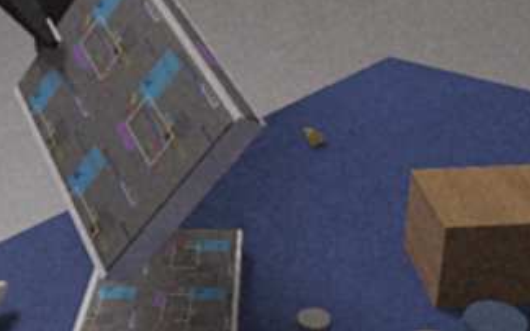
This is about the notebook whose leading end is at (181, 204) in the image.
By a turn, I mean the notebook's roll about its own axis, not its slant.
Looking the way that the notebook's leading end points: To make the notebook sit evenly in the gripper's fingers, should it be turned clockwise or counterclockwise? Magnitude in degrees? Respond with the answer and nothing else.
clockwise, 30.0 degrees
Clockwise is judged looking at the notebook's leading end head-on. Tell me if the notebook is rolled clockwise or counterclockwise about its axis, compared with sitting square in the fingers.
clockwise
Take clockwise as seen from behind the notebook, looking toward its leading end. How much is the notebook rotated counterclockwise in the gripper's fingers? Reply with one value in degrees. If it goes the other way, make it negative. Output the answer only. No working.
30.0
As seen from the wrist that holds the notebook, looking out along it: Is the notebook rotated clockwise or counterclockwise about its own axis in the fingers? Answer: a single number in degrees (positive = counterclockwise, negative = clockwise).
30.0
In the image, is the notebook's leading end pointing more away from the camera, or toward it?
toward
